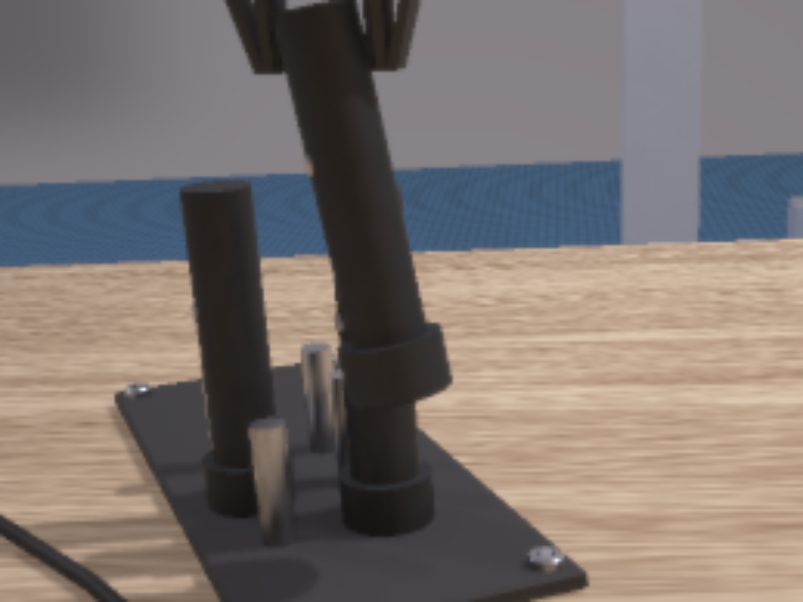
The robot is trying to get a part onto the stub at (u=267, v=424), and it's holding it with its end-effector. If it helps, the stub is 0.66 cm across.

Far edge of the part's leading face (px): (398, 379)
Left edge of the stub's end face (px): (248, 425)
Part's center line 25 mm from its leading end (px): (368, 246)
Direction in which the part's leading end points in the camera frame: [0.20, 0.92, 0.33]

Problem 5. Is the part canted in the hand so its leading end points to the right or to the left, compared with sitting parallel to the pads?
Right

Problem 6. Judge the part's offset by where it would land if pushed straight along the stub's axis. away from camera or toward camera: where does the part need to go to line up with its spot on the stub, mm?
away from camera, 15.8 mm

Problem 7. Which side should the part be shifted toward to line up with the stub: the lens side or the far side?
the far side
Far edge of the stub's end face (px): (267, 418)
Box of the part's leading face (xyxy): [350, 375, 453, 409]

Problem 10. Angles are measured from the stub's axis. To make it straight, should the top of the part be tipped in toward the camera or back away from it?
It should be tipped 4 degrees in toward the camera.

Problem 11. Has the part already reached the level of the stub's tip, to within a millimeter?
No
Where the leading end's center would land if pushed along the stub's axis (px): (404, 442)
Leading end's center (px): (401, 392)

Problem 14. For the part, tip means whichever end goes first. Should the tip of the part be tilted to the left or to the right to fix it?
The tip should be tilted to the left.

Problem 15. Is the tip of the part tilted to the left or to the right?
The tip is tilted to the right.
